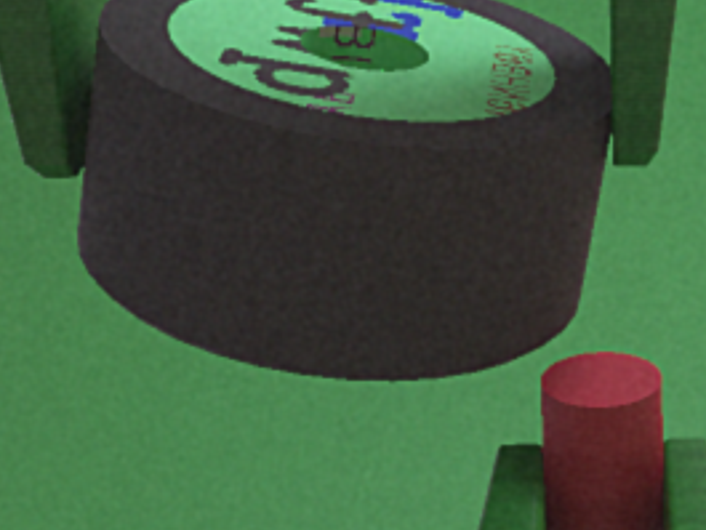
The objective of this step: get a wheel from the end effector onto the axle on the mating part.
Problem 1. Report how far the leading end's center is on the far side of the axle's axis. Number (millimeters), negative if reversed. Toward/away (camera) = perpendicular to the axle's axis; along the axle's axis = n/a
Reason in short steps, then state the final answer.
Leading end at [333, 268], axle at [601, 378]
Gap along the axis ≈ 3.3 mm
Pushed straight on, it lands at [336, 311]
Its miss has a component of 82.6 px farther from the camera
Scale that way ≈ 6.51 px/mm
Offset = 82.6 / 6.51 = 12.7 mm
=> 12.7

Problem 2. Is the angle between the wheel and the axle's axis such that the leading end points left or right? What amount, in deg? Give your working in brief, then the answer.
Leading end at [333, 268]
10 mm back along its center line: [352, 134]
If it were straight, that would be at [323, 132]
The difference has a component of 28.9 px right
At about 15.06 px/mm, that's 28.9 / 15.06 = 1.9 mm
Its back end leans asin(1.9 / 10) = 11° that way, so its leading end points left
=> 11° left
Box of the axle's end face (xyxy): [540, 352, 661, 407]
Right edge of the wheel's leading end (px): [577, 297]
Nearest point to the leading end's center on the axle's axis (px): [600, 333]
